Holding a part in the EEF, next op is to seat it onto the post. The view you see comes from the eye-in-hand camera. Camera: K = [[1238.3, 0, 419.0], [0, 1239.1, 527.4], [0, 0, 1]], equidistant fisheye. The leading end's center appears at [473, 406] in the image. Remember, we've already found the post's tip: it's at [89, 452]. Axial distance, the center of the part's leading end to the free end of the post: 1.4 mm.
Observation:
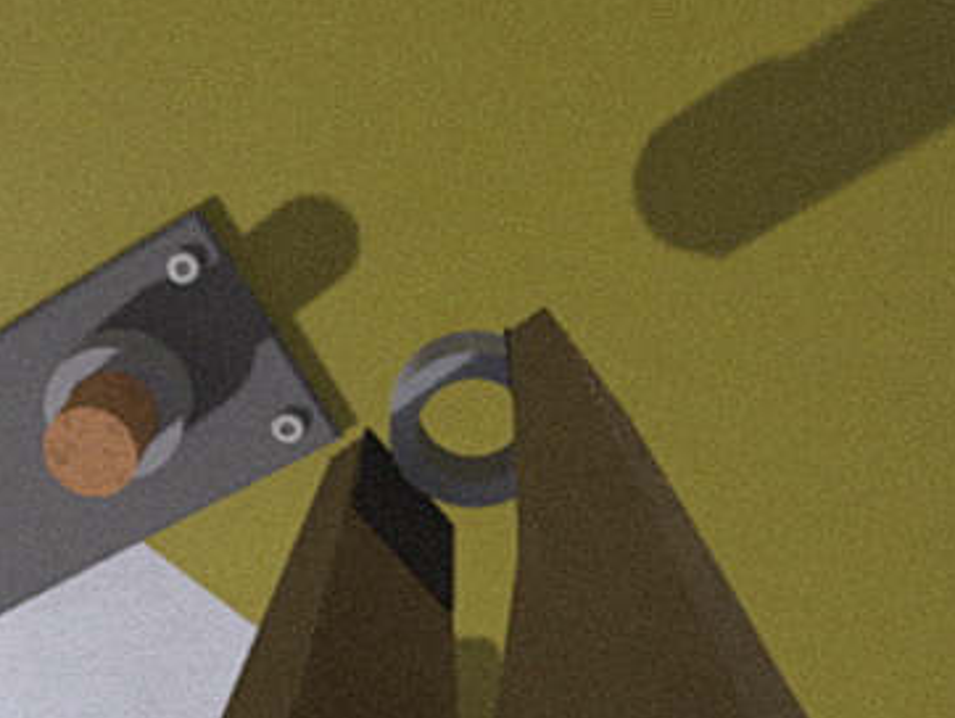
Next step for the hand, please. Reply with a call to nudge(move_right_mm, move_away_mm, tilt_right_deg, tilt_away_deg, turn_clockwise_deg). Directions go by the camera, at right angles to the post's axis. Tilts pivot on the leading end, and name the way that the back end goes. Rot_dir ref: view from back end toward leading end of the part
nudge(-42.7, 22.3, 0, 0, 0)
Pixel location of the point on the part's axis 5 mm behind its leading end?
[473, 423]
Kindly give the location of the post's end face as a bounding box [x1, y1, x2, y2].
[43, 408, 137, 496]
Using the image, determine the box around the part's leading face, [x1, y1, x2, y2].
[392, 329, 554, 478]
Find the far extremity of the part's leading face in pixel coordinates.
[446, 474]
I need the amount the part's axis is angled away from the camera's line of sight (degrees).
23°
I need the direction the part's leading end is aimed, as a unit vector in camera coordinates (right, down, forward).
[0.03, -0.48, 0.88]
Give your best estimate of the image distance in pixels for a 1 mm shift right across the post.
7.8
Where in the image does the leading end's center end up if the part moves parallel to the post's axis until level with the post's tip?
[473, 401]
